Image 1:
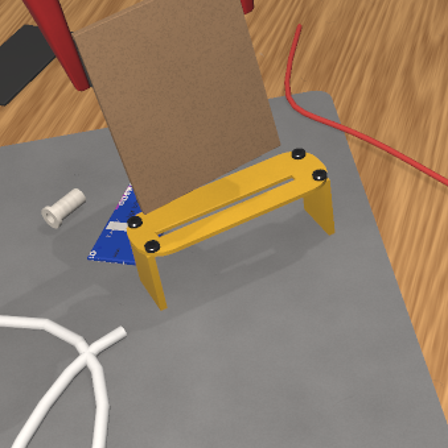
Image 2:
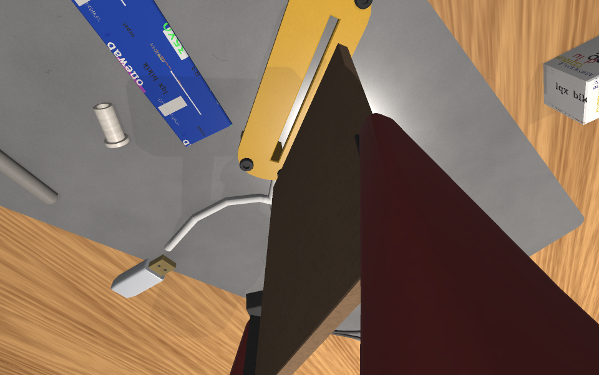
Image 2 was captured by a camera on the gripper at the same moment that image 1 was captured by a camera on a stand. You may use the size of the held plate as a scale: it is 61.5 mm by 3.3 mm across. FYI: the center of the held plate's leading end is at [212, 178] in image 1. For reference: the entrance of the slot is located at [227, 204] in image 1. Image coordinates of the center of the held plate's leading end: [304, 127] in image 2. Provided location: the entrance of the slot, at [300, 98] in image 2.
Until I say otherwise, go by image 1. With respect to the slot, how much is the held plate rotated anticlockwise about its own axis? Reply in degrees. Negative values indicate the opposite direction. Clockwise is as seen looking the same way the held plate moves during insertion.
1
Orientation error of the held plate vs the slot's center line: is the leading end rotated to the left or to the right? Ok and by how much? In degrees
7° right
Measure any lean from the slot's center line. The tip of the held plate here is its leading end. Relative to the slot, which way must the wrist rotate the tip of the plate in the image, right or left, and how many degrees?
Left, 7 degrees
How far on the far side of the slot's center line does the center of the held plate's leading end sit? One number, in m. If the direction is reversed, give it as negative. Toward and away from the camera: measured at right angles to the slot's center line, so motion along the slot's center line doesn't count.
-0.0023
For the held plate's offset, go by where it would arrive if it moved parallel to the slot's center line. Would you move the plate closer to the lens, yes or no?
No
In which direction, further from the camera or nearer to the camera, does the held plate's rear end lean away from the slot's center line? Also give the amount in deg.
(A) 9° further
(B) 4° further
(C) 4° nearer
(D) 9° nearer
B
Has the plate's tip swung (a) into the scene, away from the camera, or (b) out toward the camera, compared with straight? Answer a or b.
b
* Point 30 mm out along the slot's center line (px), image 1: [216, 145]
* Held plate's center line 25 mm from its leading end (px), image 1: [194, 125]
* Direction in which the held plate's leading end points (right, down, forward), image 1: [0.23, 0.76, 0.61]
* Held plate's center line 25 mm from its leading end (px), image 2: [305, 167]
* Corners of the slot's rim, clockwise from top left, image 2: [330, 15], [339, 19], [278, 162], [270, 160]
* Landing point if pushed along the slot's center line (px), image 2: [298, 108]
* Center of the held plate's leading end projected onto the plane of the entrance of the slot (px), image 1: [218, 209]
